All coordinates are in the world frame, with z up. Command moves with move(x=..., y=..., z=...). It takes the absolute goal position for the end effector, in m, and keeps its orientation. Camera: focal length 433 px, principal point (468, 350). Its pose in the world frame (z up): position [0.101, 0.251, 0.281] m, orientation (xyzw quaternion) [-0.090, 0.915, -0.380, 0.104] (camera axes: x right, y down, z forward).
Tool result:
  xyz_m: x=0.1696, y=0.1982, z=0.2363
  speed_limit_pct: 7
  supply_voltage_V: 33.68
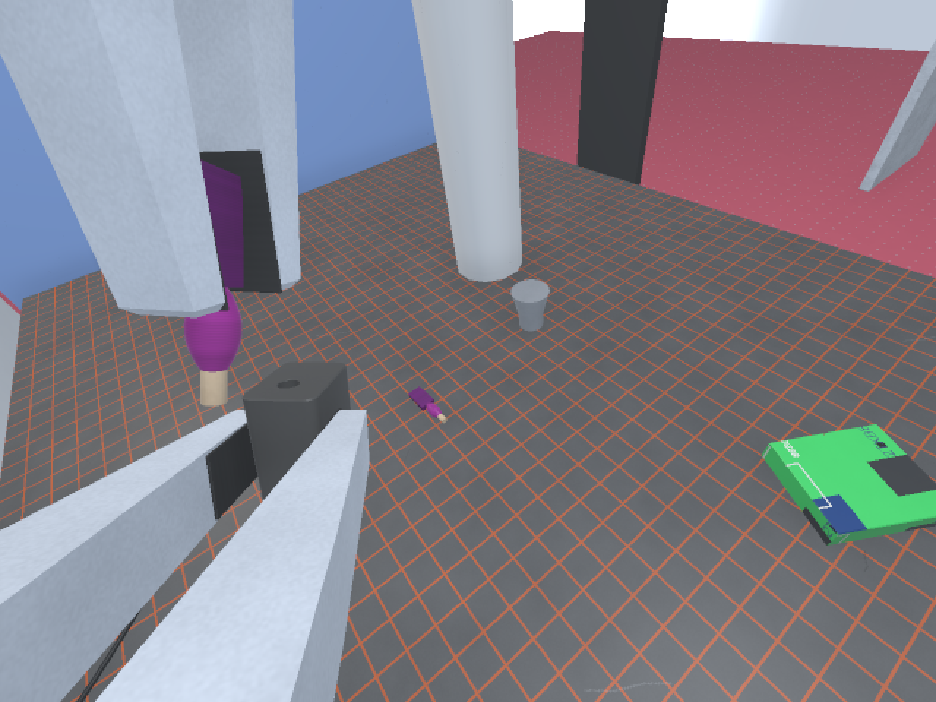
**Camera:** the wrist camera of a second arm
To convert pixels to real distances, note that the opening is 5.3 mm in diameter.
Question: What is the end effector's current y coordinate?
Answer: 0.1982 m
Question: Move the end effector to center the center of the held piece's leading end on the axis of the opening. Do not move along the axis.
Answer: move(x=0.1695, y=0.1789, z=0.2272)
